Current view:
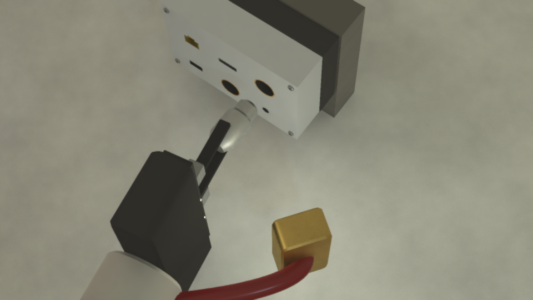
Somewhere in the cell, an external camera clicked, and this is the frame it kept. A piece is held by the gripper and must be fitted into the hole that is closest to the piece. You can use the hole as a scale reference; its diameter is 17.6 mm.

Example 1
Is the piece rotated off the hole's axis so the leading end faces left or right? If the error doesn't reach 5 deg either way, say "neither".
neither
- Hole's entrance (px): (264, 88)
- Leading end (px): (250, 104)
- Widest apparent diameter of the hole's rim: 23 px
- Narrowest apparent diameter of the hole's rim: 9 px
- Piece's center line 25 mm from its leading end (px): (230, 128)
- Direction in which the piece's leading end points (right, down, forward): [0.59, -0.73, 0.34]
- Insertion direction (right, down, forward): [0.59, -0.73, 0.34]
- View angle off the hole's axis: 67 deg
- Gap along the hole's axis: 17.8 mm
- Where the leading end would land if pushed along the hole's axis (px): (264, 88)
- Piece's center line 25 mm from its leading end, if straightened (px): (230, 128)
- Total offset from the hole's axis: 0.1 mm
